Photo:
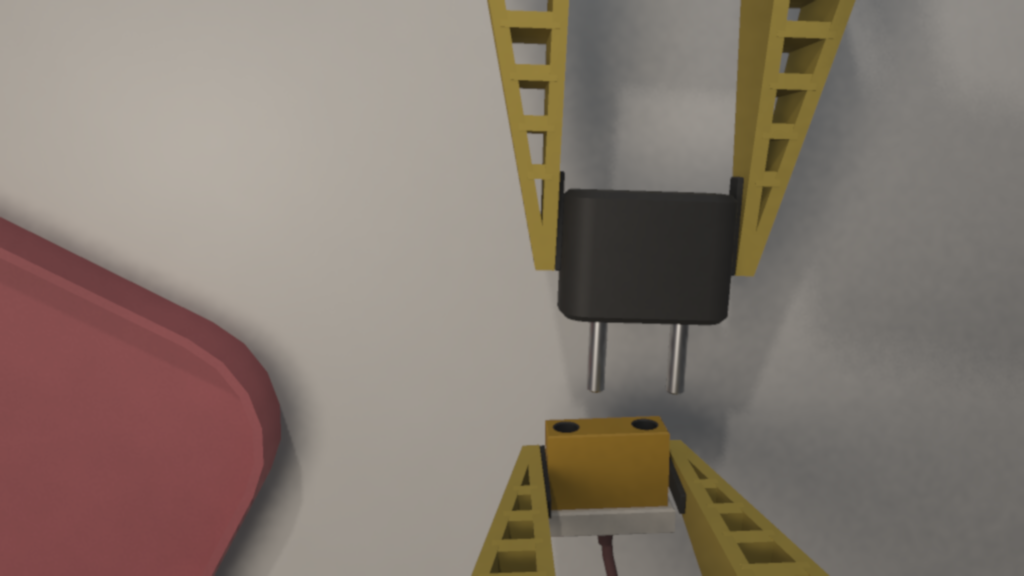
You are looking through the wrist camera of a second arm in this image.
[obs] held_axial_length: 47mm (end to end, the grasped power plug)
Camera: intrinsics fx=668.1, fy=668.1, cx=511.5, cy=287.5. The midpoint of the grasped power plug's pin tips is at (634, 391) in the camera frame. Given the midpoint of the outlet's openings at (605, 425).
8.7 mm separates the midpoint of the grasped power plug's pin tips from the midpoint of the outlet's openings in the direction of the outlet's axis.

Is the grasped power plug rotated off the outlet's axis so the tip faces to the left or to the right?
left

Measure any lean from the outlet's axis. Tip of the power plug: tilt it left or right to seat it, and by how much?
Right by 3°

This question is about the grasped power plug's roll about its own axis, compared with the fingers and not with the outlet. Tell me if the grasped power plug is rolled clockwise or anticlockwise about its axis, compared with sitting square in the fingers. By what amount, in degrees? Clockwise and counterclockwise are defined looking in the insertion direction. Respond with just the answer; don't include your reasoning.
0°

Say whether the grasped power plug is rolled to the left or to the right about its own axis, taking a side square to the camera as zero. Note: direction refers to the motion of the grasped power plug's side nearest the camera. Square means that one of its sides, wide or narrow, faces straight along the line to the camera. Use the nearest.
right

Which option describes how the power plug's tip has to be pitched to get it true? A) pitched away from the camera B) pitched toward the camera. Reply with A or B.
A
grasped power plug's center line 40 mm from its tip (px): (646, 223)
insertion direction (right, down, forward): [0.03, 0.97, 0.23]
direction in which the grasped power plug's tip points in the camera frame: [-0.03, 0.98, 0.18]
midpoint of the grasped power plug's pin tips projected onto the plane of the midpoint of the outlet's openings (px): (634, 425)
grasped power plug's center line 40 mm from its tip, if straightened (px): (637, 224)
